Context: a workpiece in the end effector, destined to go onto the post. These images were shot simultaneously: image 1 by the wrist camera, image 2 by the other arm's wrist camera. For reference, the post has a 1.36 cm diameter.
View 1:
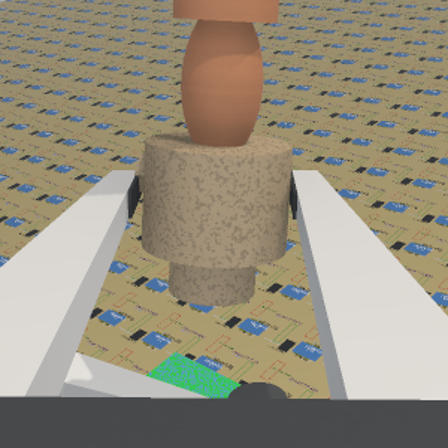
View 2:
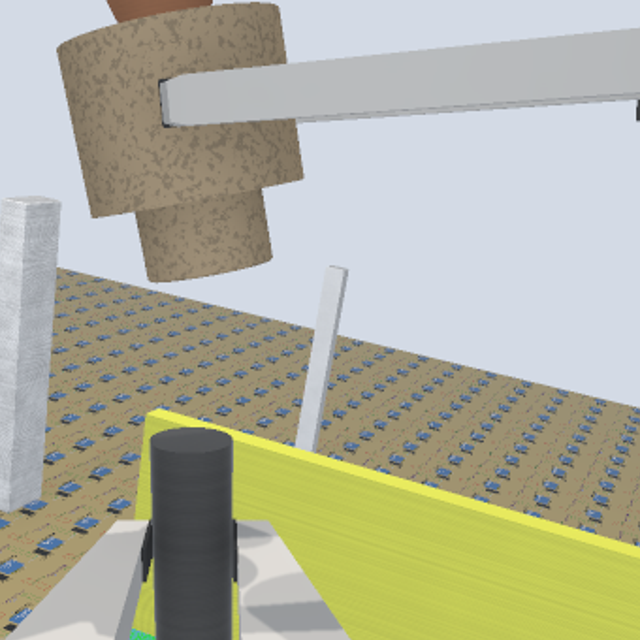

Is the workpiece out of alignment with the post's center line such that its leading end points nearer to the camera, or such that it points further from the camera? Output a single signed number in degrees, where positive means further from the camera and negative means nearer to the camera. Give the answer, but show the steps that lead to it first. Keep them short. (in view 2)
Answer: If it were straight, the workpiece would be seen about 81° from end-on
It's seen about 85° from end-on
Its back end leans 85 - 81 = 4° further from the camera, so its leading end points nearer to the camera
So: -4

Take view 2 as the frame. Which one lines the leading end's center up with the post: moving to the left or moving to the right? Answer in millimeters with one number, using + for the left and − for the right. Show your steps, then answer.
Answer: Leading end at x=210, y=270, post at x=191, y=439
Gap along the axis ≈ 28.5 mm
Pushed straight on, it lands at x=211, y=455
Its miss has a component of 20.1 px to the right
Scale that way ≈ 6.27 px/mm
Offset = 20.1 / 6.27 = 3.2 mm
So: 3.2

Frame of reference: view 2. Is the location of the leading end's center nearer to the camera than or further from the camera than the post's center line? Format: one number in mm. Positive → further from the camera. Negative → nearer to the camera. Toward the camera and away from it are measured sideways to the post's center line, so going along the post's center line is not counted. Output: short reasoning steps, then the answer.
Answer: View 2: leading end at x=210, y=270, post at x=191, y=439
View 1: leading end at x=211, y=291, post at x=257, y=399
Let g be the gap along the axis, d the offset away from view 2's camera, and s the offset to the right in view 2
s ≈ 3.2 mm
In view 2 it looks 24.6 mm out along the axis: 0.95 g + 0.31 d = 24.6
In view 1 it looks -8.5 mm across the axis (right is positive): 0.97 d - 0.25 s = -8.5
Solving: g = 28.5 mm, d = -7.9 mm
So: -7.9

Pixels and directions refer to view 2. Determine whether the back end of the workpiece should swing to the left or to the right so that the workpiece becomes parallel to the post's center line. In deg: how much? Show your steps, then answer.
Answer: Leading end at x=210, y=270
30 mm back along its center line: x=171, y=49
If it were straight, that would be at x=209, y=44
The difference has a component of 38.1 px to the left
At about 7.37 px/mm, that's 38.1 / 7.37 = 5.2 mm
Its back end leans asin(5.2 / 30) = 10° that way, so its leading end points to the right
So: 10° right

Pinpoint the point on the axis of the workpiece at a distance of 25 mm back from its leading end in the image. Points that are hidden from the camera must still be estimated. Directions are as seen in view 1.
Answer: x=217, y=177

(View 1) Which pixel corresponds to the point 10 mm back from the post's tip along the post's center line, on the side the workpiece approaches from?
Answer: x=255, y=361

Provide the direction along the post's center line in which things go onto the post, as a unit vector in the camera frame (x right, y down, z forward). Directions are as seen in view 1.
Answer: [0.06, 0.95, 0.31]

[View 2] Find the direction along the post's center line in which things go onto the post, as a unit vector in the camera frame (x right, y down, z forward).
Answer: [0.00, 0.93, 0.37]

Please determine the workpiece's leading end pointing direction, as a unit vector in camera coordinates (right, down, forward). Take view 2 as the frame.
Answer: [0.17, 0.94, 0.30]

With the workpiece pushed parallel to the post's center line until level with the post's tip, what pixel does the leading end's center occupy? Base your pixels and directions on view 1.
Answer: x=219, y=404

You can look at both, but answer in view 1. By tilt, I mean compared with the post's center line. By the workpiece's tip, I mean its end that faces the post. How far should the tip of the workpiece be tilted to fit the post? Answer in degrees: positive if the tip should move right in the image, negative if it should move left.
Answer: +7°

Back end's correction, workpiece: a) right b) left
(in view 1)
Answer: b
